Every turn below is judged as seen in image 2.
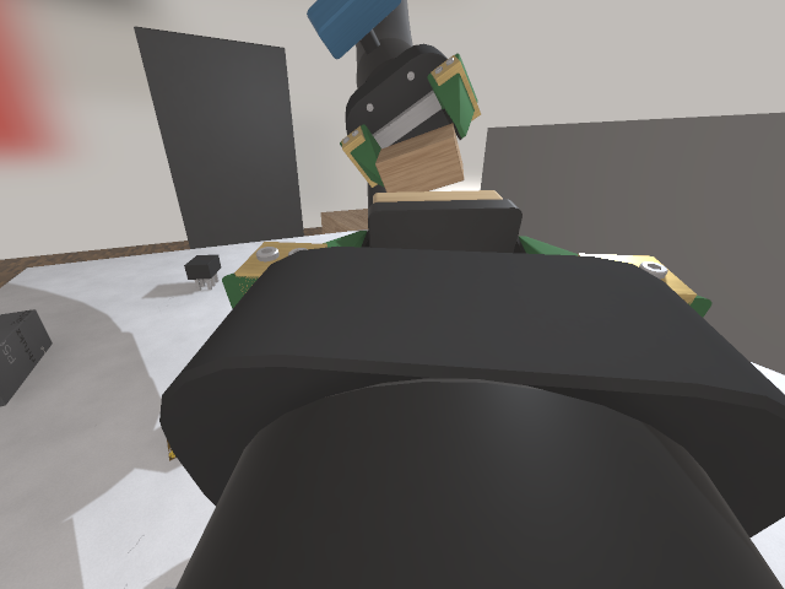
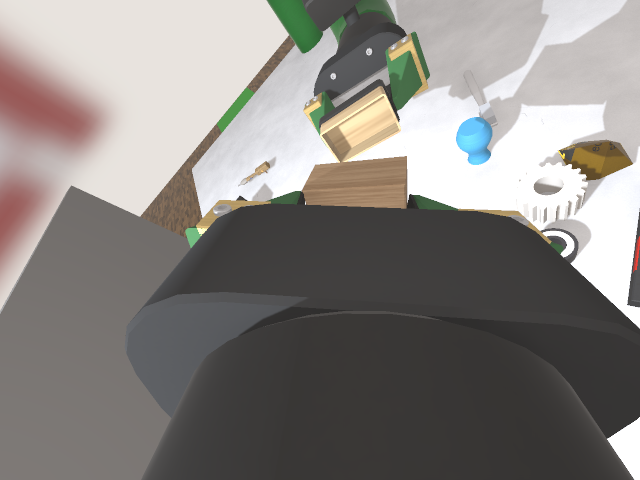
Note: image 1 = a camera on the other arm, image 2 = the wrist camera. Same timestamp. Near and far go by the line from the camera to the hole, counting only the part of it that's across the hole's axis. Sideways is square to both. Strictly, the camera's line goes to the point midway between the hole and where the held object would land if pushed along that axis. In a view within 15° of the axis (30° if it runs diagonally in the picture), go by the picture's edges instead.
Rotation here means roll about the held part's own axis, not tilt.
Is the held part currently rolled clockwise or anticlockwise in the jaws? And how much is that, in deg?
12° anticlockwise
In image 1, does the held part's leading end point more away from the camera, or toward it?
Toward
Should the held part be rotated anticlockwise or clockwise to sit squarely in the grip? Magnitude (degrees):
12° clockwise
